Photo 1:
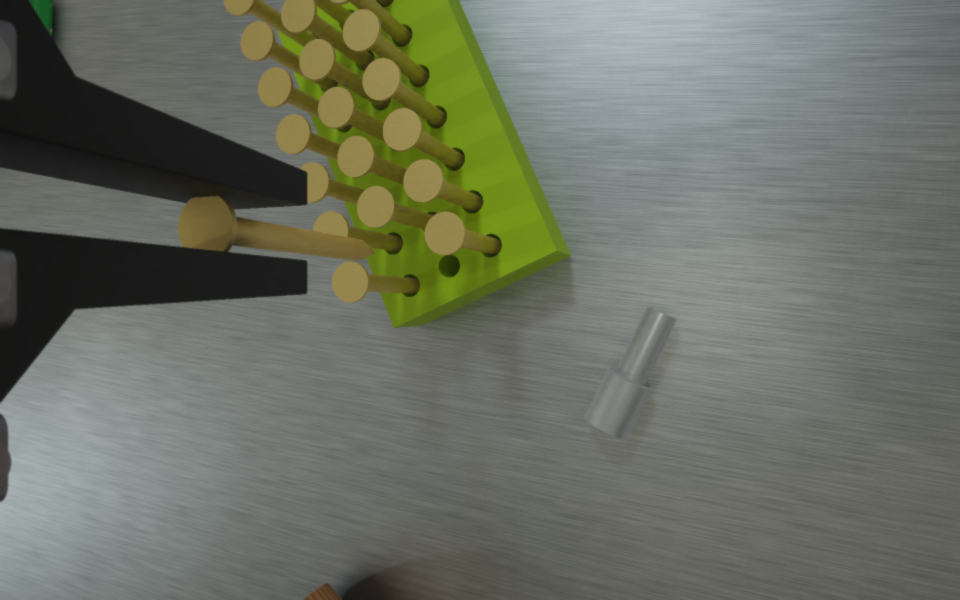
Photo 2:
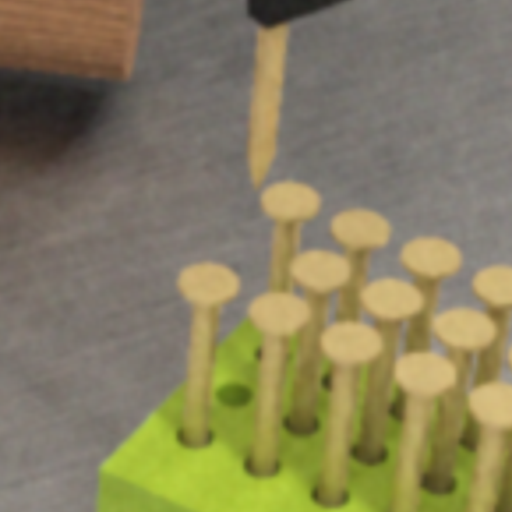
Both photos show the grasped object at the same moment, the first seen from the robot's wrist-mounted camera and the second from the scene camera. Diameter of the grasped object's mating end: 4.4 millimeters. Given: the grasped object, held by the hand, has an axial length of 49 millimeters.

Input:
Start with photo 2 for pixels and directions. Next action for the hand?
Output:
It's lined up and straight, so guide it straight in.
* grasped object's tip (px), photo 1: (373,252)
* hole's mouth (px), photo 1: (449,266)
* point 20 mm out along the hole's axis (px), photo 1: (418,261)
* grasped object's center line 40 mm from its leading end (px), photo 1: (247,233)
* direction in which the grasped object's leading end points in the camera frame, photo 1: [0.33, 0.00, 0.94]
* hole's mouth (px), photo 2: (234,395)
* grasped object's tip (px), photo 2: (257,188)
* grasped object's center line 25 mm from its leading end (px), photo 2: (270,53)
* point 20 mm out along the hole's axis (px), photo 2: (244,301)
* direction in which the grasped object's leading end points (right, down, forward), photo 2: [-0.01, 0.63, 0.78]
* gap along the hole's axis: 43 mm
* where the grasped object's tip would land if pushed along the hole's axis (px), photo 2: (235,397)
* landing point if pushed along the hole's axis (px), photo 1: (449,264)
